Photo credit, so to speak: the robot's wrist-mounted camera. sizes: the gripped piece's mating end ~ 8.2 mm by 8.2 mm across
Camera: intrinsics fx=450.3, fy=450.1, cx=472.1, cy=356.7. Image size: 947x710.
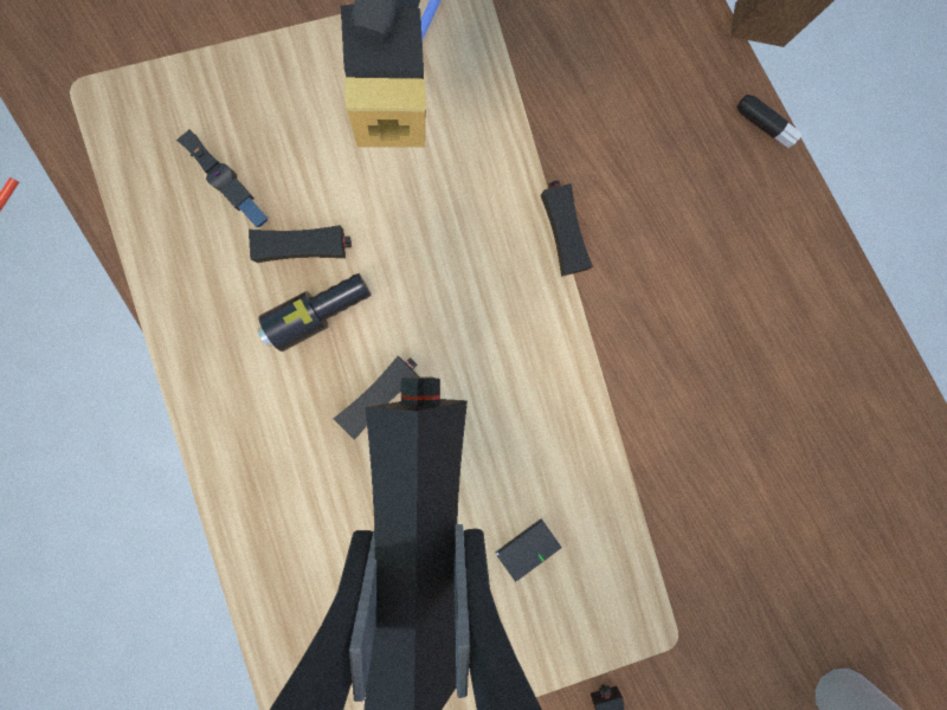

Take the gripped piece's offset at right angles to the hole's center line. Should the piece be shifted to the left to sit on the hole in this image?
Yes
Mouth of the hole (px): (389, 130)
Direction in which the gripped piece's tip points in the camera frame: [0.02, -1.00, -0.01]
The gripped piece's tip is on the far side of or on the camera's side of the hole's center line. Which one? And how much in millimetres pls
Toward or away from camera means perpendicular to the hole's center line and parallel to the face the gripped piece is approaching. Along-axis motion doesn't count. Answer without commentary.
2 mm to the camera's side
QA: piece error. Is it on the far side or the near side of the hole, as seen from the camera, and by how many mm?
Near side, 2 mm
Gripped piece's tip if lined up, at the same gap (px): (402, 378)
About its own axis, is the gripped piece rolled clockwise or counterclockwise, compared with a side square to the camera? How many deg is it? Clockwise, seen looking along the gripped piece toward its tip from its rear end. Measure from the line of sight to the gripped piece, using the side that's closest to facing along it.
31° counterclockwise
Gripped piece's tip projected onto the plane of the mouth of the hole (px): (406, 127)
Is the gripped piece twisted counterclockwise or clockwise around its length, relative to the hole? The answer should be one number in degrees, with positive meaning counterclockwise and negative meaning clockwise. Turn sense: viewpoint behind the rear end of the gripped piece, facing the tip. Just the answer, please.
31
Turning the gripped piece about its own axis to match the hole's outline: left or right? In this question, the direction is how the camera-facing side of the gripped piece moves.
Right
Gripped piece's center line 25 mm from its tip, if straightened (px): (426, 489)
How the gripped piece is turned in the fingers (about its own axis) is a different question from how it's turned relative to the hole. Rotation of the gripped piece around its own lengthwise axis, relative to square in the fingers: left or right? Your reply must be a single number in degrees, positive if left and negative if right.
28
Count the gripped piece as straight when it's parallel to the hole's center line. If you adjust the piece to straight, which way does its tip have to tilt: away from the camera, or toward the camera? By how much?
Away from the camera, 2 degrees
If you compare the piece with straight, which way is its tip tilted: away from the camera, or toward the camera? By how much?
Toward the camera, 2 degrees
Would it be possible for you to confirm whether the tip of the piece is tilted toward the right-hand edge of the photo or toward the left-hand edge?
It is tilted toward the right-hand edge.
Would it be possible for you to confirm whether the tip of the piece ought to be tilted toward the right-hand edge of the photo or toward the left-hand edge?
It ought to be tilted toward the left-hand edge.
